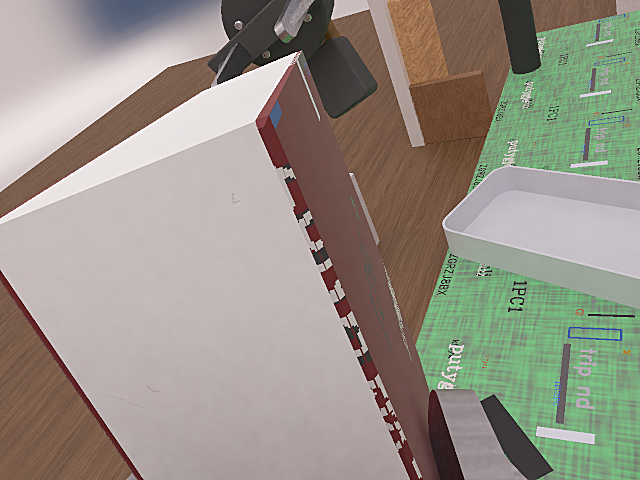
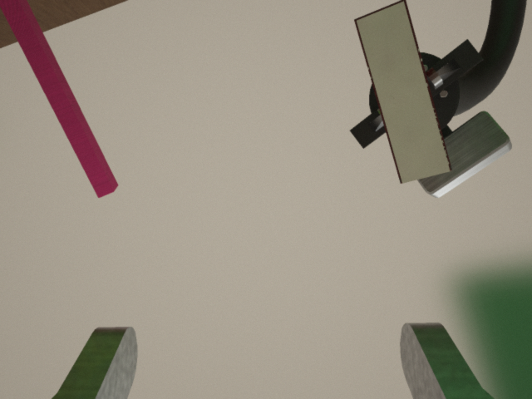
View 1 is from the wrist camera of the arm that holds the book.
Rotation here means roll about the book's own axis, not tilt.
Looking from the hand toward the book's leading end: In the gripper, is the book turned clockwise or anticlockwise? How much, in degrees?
anticlockwise, 20.7°
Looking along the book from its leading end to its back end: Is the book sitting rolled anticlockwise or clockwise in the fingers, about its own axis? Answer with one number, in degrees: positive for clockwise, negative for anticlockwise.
20.7
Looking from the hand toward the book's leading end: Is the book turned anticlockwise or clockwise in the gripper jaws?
anticlockwise
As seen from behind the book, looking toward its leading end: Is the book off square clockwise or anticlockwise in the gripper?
anticlockwise
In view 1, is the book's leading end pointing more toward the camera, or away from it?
away
